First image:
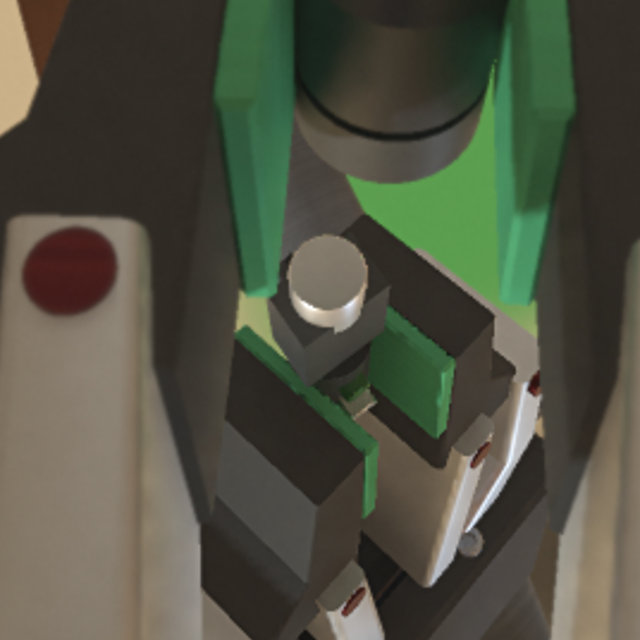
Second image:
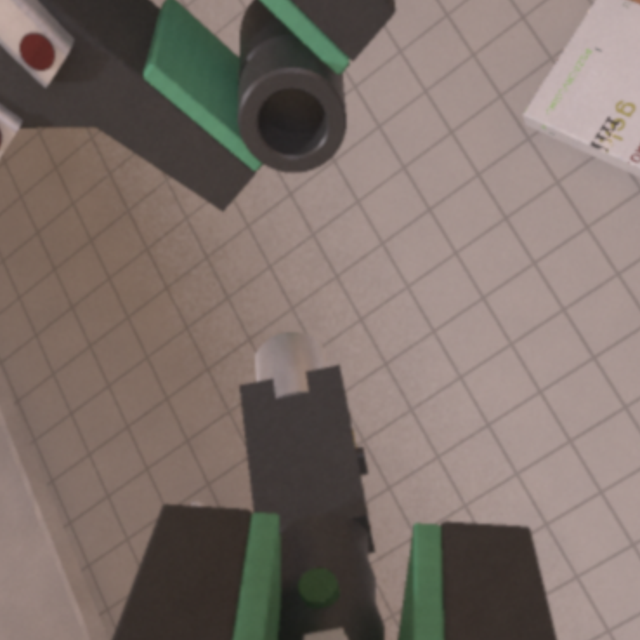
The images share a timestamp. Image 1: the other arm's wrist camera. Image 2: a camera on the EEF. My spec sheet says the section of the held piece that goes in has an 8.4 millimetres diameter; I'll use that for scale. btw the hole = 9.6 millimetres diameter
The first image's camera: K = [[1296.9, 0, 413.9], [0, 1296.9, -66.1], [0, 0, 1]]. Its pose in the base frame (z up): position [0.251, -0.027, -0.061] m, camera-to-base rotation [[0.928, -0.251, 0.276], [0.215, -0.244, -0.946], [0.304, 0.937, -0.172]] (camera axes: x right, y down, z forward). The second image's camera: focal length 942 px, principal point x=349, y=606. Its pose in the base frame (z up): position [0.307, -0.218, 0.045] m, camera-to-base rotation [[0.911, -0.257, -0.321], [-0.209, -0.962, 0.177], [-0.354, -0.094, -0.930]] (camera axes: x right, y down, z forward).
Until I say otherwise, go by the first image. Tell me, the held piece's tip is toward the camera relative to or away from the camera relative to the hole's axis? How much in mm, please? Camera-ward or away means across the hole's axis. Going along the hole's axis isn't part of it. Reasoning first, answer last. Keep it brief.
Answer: The first image: tip at x=327, y=272, hole at x=387, y=100
The second image: tip at x=289, y=357, hole at x=292, y=124
Let g be the gap along the axis, d the offset away from the first image's camera, and s the offset to the right in the first image
s ≈ -4.0 mm
In the first image it looks 18.9 mm out along the axis: 0.49 g - 0.87 d - 0.03 s = 18.9
In the second image it looks 24.6 mm out along the axis: 0.51 g + 0.55 d - 0.66 s = 24.6
Solving: g = 41.3 mm, d = 1.7 mm
Answer: Away, 1.7 mm

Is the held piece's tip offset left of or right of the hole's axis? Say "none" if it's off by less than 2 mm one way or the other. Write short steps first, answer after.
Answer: Tip at x=327, y=272, hole at x=387, y=100
Gap along the axis ≈ 41.0 mm
Pushed straight in, it lands at x=339, y=77
Its miss has a component of 50.1 px left
Scale that way ≈ 12.38 px/mm
Offset = 50.1 / 12.38 = 4.0 mm
Answer: Left

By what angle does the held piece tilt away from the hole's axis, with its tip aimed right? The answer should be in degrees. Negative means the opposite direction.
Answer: -1

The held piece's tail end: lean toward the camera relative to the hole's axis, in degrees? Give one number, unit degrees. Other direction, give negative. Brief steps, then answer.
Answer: Tip at x=327, y=272
50 mm back along its center line: x=329, y=374
If it were straight, that would be at x=319, y=413
The difference has a component of 38.6 px away from the camera
At about 7.34 px/mm, that's 38.6 / 7.34 = 5.3 mm
Its tail end leans asin(5.3 / 50) = 6° that way, so its tip points toward the camera
Answer: -6

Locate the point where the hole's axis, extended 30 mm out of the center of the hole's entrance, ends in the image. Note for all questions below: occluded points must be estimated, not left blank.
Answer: x=369, y=249

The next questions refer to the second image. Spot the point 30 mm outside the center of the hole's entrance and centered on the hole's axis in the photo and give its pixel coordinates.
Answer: x=297, y=266

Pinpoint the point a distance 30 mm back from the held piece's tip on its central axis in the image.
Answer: x=321, y=571

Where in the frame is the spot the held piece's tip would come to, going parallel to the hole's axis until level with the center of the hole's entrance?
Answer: x=284, y=153
